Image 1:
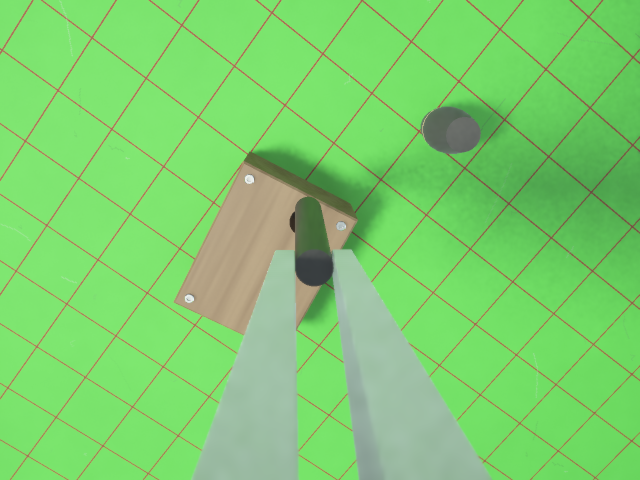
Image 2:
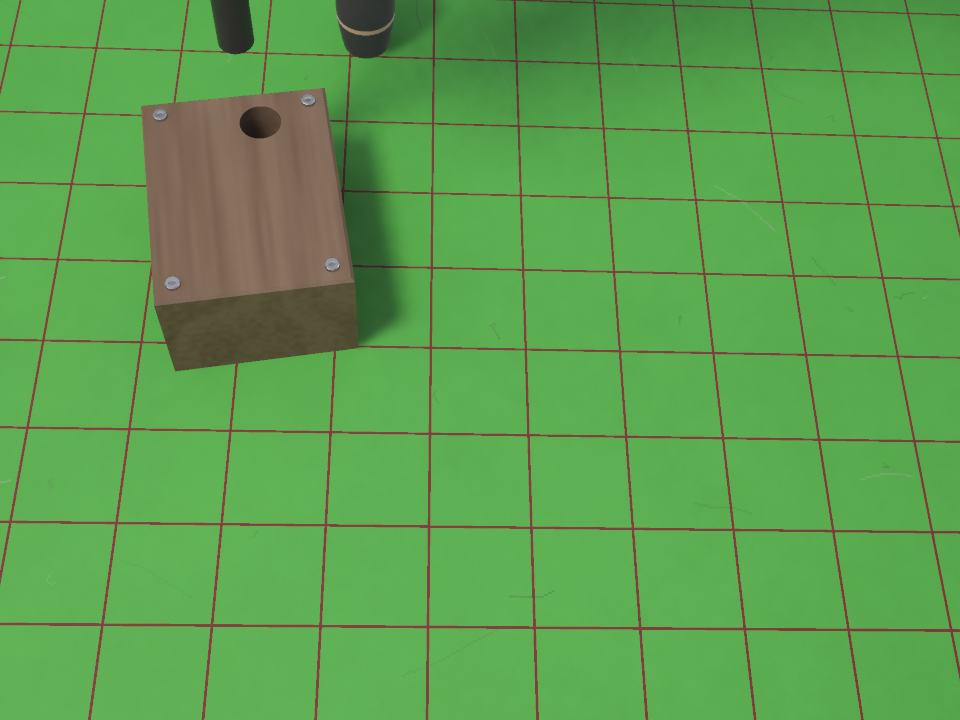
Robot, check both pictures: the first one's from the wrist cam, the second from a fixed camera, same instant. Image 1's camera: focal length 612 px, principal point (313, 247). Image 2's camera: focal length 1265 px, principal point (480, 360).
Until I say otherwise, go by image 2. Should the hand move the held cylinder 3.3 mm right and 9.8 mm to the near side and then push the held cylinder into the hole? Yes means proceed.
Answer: Yes. It's already straight, so go ahead.
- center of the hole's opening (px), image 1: (303, 222)
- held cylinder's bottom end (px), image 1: (308, 209)
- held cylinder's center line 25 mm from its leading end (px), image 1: (309, 224)
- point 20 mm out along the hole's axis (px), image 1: (304, 233)
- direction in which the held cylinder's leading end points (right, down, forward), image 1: [-0.03, -0.26, 0.97]
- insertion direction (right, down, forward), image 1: [-0.03, -0.26, 0.97]
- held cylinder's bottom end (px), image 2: (235, 40)
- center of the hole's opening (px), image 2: (260, 122)
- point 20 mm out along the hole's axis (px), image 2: (253, 75)
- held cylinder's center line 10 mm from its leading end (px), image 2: (231, 14)
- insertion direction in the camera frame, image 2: [-0.06, 0.48, 0.87]
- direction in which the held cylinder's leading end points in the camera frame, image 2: [-0.06, 0.48, 0.87]
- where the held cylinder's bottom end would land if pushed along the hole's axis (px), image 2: (245, 98)
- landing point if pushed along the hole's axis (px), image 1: (306, 198)
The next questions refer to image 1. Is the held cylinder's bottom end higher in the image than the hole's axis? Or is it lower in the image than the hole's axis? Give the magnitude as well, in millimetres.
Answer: 10.3 mm higher
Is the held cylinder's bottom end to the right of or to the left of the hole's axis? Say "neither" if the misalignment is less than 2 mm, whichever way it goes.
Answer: neither
